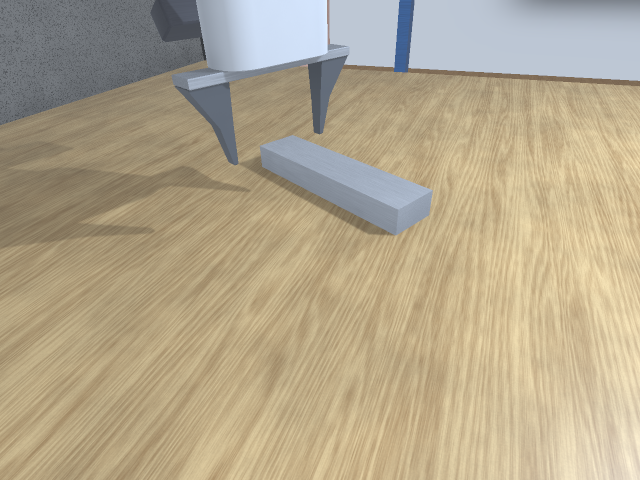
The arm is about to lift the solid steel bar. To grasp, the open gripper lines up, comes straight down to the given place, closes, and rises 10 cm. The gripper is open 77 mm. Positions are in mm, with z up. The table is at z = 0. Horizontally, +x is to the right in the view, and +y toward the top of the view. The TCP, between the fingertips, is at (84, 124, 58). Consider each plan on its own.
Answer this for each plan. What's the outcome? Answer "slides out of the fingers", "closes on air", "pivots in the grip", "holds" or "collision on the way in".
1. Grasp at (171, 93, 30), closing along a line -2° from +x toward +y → closes on air
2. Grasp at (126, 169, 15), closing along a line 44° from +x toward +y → holds
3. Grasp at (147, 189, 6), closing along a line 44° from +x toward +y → collision on the way in
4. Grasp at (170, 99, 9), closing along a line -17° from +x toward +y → slides out of the fingers
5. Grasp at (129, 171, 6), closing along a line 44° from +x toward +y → holds
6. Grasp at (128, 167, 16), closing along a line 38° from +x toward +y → holds
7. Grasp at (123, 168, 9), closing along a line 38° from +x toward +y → holds
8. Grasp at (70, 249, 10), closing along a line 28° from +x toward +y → closes on air
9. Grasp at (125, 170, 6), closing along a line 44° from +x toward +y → holds
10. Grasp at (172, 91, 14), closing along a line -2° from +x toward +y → slides out of the fingers
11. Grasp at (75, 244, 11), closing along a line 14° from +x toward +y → slides out of the fingers
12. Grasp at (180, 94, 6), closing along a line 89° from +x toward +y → collision on the way in
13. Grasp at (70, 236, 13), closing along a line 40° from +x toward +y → pivots in the grip
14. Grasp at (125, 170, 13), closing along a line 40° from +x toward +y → holds
